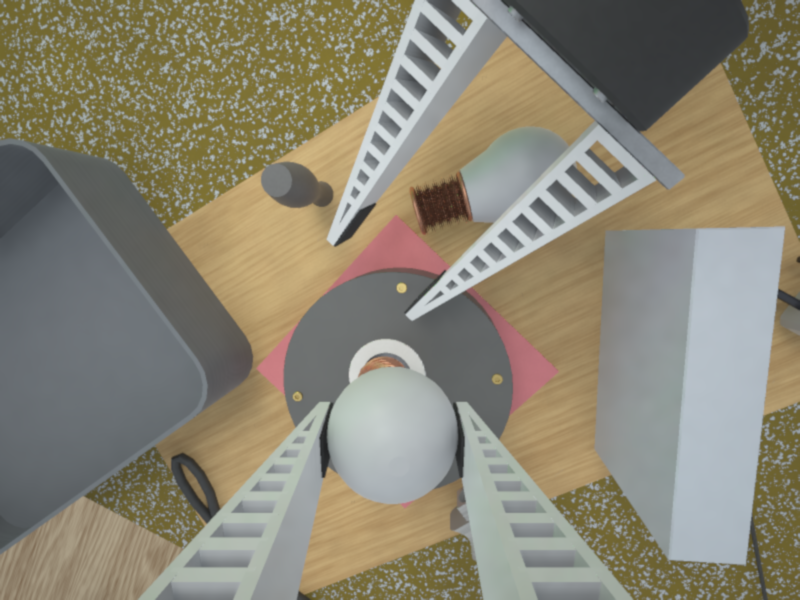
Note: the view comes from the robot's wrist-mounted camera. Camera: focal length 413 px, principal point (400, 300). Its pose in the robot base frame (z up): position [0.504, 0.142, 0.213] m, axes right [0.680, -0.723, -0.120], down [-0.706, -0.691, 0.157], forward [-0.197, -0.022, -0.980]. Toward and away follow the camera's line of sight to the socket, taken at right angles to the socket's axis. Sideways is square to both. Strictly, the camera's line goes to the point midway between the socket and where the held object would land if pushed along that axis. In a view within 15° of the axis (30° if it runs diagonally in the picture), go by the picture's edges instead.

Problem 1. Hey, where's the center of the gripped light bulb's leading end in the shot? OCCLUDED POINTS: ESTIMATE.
(383, 380)
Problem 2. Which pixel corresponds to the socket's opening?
(386, 377)
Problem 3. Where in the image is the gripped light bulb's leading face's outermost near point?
(392, 359)
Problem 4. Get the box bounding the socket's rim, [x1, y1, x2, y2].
[361, 352, 412, 401]
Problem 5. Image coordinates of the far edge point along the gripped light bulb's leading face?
(374, 402)
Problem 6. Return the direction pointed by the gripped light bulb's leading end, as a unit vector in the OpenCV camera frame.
[-0.10, -0.14, 0.98]
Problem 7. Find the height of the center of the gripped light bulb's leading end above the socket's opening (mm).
12.2
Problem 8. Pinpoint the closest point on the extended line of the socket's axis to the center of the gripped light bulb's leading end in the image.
(383, 385)
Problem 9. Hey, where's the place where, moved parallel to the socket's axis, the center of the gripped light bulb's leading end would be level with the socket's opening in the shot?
(387, 372)
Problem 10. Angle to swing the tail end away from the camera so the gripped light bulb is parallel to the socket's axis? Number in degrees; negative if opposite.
6
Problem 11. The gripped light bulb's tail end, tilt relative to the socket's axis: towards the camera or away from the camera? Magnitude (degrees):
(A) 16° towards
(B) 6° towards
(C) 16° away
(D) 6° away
B
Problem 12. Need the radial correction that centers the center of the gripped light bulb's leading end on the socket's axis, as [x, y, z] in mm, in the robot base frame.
[-2.0, -1.6, 0.0]
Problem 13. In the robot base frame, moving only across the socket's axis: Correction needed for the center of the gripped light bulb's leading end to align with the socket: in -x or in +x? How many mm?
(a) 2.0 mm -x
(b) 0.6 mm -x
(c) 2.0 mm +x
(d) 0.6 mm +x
a
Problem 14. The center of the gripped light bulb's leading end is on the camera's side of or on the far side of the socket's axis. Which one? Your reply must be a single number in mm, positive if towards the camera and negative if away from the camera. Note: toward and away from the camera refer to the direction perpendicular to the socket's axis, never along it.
2.4
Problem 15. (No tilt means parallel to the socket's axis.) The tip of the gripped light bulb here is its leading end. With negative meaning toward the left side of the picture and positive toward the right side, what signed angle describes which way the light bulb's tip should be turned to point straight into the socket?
+11°
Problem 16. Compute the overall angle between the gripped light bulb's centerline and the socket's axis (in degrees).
13
